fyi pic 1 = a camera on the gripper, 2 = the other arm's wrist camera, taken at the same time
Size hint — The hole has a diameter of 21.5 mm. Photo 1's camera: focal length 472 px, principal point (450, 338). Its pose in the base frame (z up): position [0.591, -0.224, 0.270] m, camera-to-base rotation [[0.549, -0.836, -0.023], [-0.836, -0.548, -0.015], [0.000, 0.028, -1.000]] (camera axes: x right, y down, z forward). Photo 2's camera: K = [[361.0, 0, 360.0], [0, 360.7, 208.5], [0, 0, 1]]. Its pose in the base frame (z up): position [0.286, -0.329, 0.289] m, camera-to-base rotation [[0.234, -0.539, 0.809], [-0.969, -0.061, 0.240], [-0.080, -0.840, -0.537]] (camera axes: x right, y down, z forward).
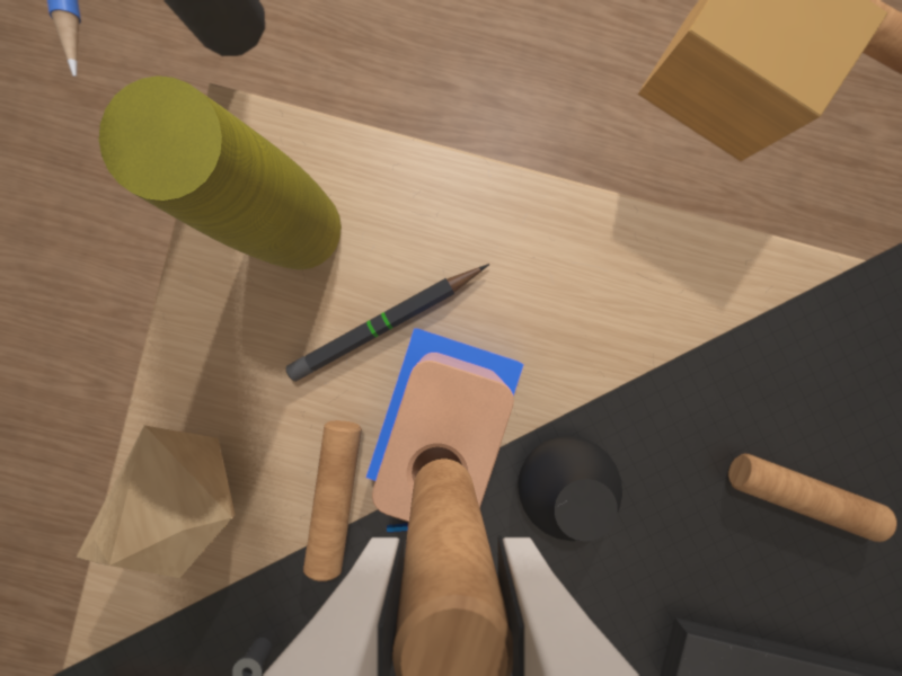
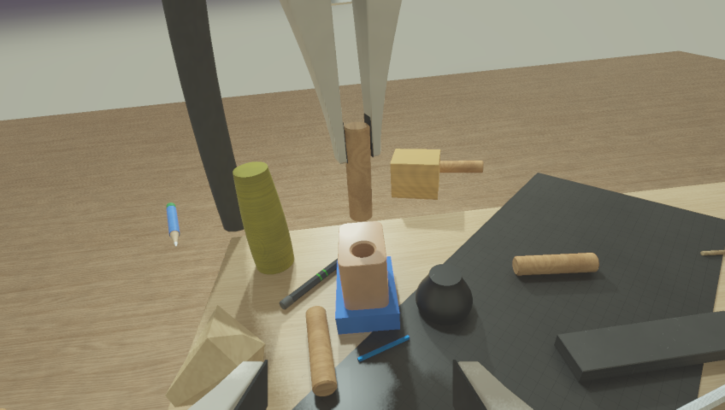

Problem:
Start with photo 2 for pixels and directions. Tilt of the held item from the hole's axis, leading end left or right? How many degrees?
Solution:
2 degrees left
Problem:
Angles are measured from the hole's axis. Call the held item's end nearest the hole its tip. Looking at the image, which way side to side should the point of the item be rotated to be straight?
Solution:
Right
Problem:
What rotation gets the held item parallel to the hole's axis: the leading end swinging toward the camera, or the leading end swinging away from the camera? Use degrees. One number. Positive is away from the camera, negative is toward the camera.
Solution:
1
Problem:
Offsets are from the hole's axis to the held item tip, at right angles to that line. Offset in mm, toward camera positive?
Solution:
-6.1 mm
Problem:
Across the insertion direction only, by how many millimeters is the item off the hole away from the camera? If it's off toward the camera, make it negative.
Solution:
+6.1 mm
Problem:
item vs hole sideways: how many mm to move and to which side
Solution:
1.3 mm, left
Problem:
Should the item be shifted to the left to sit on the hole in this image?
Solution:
Yes
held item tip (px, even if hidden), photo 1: (443, 487)
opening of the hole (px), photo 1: (437, 474)
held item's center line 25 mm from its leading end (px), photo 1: (445, 517)
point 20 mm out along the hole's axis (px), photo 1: (435, 491)
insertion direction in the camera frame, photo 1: [0.00, -0.03, 1.00]
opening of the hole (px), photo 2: (362, 248)
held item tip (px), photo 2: (361, 216)
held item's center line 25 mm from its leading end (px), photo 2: (359, 192)
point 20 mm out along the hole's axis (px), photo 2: (361, 231)
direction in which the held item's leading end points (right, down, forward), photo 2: [0.04, 0.85, 0.52]
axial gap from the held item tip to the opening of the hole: 32.0 mm
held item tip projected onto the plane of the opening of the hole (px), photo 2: (363, 244)
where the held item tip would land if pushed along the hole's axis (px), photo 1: (444, 460)
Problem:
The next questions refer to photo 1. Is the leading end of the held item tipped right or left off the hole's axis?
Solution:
left
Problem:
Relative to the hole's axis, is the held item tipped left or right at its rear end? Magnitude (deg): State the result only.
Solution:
2 degrees right
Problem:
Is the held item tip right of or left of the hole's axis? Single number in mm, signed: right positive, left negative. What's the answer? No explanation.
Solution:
2.6
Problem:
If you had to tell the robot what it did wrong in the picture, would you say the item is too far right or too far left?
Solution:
I'd say it's too far right.
